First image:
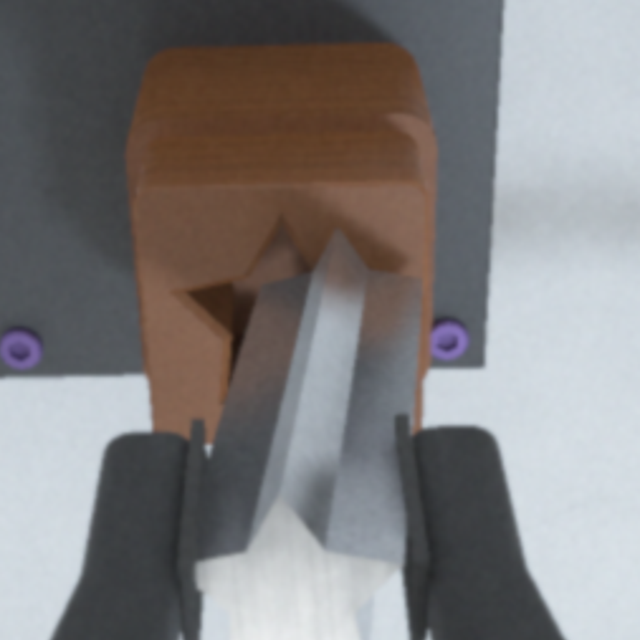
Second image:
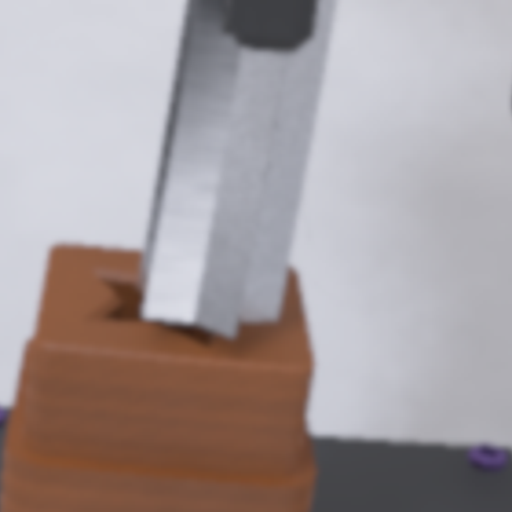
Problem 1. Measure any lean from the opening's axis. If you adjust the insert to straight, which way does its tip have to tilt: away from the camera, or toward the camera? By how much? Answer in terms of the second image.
Away from the camera, 6.5 degrees
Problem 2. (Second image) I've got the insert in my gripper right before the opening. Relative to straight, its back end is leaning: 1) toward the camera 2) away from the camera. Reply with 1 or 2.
2
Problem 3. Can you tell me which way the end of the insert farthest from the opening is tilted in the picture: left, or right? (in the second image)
Right
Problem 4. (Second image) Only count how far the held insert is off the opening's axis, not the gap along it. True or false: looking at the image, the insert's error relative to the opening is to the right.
True
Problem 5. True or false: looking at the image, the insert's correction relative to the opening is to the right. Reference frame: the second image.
False
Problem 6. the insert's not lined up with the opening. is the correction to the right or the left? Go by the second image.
to the left
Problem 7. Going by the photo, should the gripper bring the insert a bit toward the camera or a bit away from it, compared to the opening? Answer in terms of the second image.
A bit away from the camera, 5.9 mm.
